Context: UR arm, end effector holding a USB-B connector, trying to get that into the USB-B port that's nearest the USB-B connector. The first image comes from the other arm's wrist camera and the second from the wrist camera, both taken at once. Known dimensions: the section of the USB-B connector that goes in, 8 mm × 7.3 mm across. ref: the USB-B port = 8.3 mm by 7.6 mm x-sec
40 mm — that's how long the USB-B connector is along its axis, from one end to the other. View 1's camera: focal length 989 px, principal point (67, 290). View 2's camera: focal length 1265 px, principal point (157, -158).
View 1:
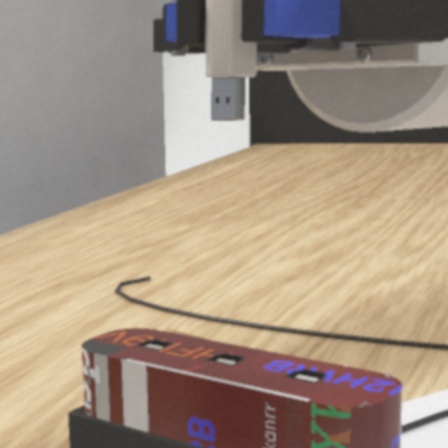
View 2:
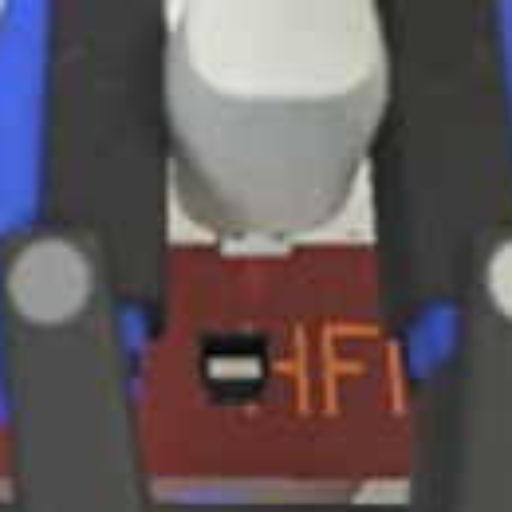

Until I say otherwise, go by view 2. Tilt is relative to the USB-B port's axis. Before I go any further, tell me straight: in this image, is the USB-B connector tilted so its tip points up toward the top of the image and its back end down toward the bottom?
Yes
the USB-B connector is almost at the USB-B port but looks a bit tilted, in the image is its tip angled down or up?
its tip is angled up.
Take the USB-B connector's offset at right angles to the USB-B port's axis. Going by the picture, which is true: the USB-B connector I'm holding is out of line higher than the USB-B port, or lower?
lower
